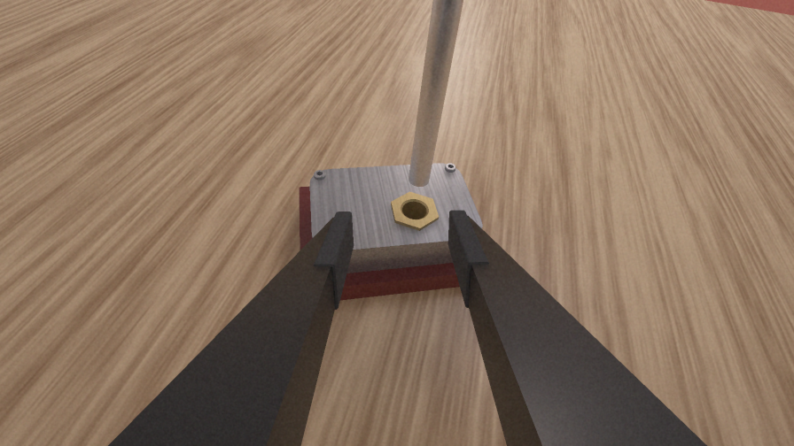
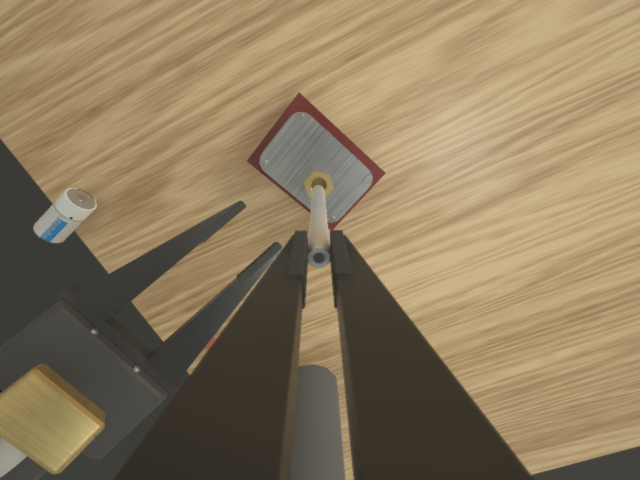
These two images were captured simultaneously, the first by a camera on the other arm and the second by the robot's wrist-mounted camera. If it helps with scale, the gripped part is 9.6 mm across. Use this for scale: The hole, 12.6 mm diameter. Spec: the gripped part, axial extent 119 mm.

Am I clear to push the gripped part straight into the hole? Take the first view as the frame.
Yes. It's lined up and straight, so push it straight in.

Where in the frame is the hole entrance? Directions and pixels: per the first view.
(414, 209)

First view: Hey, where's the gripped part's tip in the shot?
(418, 179)

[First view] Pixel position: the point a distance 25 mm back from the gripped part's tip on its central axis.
(426, 135)

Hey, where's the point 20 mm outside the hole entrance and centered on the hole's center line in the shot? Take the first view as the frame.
(419, 179)

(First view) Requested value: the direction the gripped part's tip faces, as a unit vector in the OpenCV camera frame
[-0.08, 0.66, 0.74]

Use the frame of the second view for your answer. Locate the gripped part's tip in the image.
(318, 191)

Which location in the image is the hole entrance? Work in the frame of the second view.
(318, 185)

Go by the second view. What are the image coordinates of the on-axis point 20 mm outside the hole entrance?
(318, 191)

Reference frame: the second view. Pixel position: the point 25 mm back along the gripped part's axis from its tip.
(318, 199)

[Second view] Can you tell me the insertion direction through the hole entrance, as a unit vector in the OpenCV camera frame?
[0.00, -0.37, 0.93]

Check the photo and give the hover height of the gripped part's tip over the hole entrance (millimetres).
20.1

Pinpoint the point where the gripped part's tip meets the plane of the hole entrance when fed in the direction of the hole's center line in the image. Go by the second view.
(318, 185)

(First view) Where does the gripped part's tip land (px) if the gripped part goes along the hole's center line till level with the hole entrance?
(413, 209)

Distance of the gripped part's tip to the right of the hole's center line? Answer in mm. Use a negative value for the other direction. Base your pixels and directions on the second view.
-0.5
